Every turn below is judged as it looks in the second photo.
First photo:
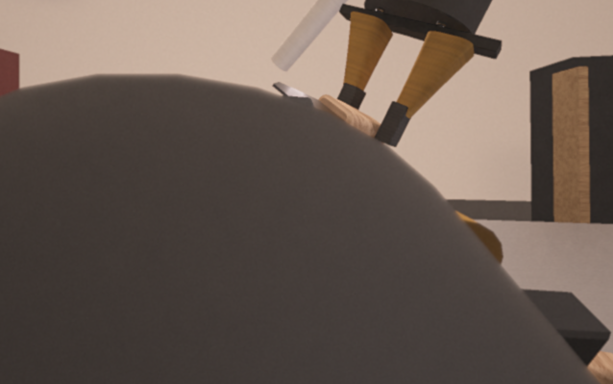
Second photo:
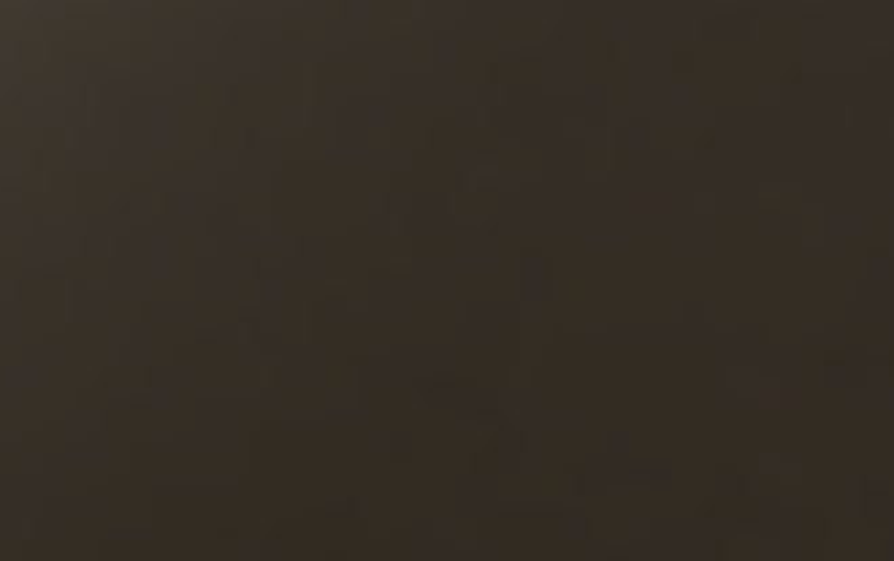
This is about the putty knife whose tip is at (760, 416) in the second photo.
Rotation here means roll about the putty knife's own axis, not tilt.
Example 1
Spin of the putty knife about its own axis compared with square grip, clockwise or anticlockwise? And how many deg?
Anticlockwise, 13 deg

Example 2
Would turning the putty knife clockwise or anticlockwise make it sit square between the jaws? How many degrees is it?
Clockwise, 13 deg
